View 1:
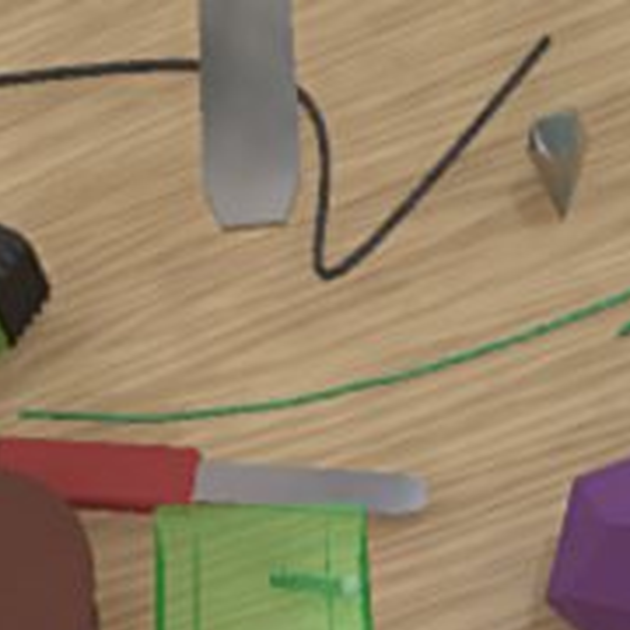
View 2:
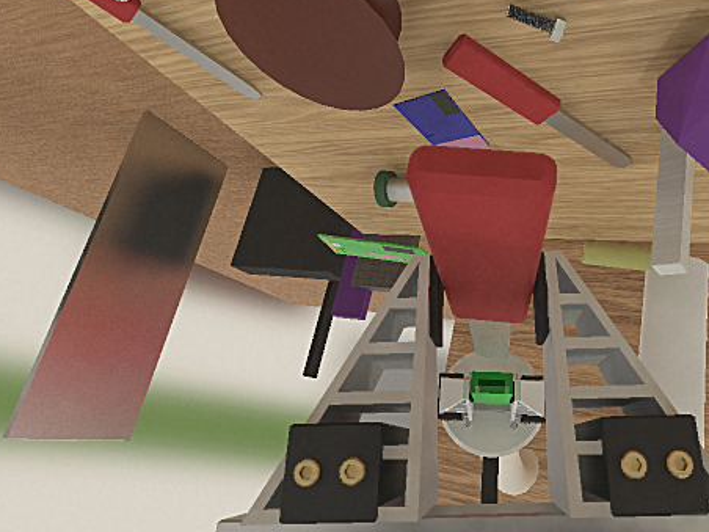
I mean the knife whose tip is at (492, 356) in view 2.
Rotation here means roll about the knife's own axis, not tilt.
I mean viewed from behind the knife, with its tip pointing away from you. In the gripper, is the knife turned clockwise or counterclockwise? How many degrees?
clockwise, 7 deg
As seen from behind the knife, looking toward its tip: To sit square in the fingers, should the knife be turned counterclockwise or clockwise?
counterclockwise
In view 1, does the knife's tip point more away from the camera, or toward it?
toward
